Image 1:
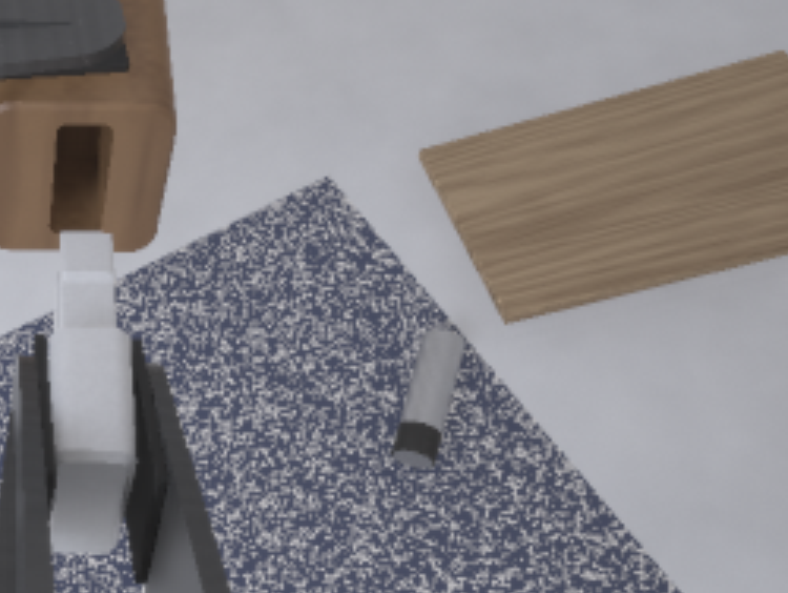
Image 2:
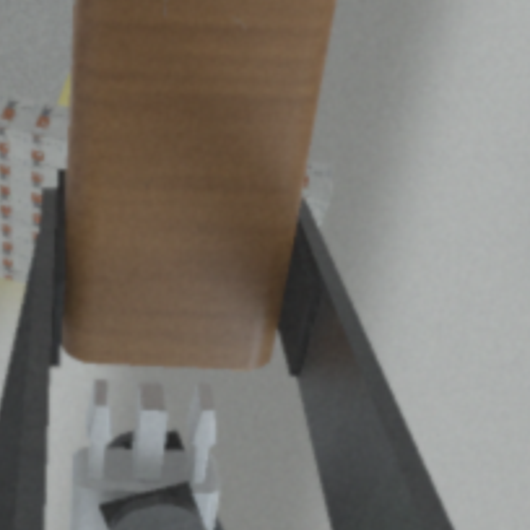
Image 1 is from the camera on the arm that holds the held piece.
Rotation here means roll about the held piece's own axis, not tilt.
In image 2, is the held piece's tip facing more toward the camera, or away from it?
Toward
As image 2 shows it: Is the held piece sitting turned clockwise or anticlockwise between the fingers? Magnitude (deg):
3 degrees clockwise
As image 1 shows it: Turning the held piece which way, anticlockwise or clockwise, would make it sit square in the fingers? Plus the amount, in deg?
3 degrees clockwise
